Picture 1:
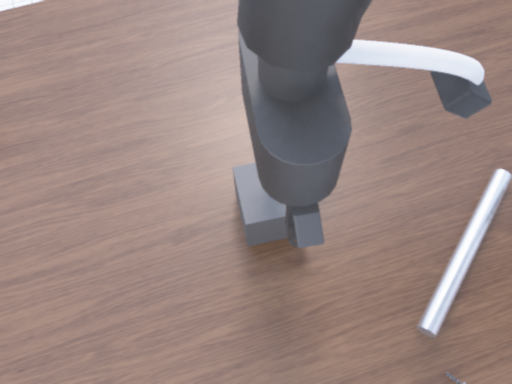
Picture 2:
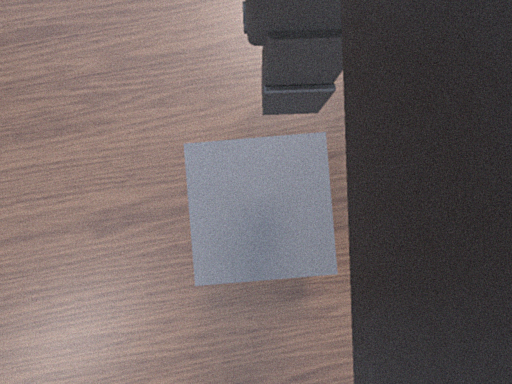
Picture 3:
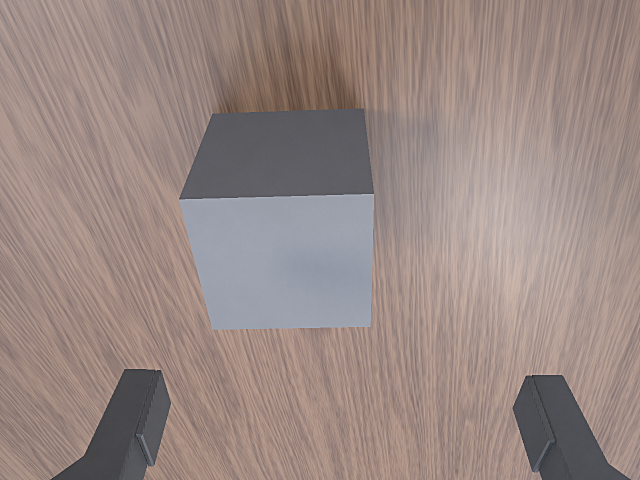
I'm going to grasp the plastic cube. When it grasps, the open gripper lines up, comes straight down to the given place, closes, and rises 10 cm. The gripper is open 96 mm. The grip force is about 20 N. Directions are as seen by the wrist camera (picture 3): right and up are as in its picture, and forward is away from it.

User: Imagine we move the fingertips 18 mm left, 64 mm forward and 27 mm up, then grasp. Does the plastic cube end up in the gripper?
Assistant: Yes

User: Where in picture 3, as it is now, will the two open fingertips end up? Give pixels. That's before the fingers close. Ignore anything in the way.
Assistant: [169, 271] and [412, 274]

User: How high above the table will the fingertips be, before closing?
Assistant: 55 mm

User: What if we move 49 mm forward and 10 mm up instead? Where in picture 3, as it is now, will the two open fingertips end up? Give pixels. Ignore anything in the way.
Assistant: [206, 320] and [467, 324]

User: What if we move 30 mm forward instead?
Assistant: [193, 361] and [484, 365]

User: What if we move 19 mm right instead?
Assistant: [235, 386] and [587, 391]

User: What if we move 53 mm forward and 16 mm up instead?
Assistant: [208, 304] and [464, 308]

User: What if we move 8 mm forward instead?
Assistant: [176, 378] and [509, 383]

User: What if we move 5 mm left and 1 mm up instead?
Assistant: [149, 383] and [500, 388]
